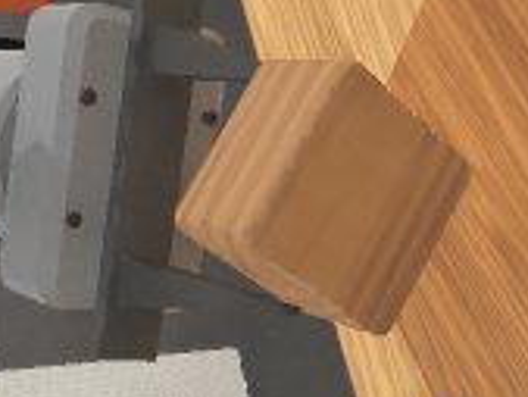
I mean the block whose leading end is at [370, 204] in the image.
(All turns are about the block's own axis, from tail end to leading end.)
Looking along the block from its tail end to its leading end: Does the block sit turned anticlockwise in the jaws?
Yes

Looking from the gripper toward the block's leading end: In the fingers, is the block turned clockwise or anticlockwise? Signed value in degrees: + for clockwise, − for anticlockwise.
-25

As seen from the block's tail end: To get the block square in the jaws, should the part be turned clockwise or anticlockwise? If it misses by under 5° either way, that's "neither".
Clockwise

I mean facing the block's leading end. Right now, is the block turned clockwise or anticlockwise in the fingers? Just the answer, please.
Clockwise

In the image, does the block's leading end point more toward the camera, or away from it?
Toward
